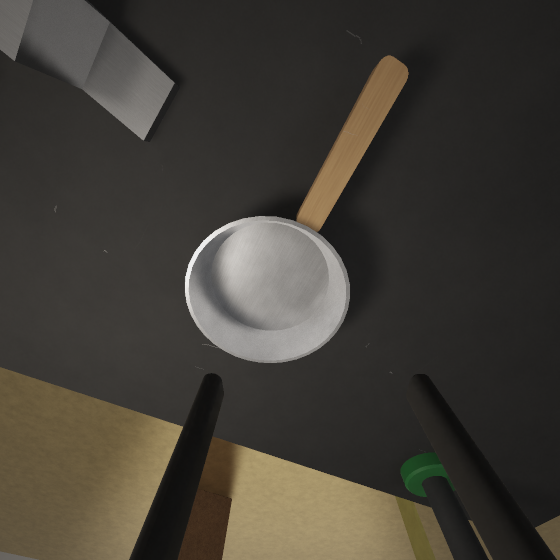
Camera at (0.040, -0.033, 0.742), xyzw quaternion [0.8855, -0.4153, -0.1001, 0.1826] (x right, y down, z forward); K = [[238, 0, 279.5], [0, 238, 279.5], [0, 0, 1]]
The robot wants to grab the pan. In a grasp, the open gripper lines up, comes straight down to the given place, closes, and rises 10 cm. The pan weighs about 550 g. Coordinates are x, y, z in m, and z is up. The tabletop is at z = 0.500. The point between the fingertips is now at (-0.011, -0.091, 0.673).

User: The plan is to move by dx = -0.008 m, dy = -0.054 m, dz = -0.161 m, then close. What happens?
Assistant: It swings in the fingers, since they grip too far from its center of mass.
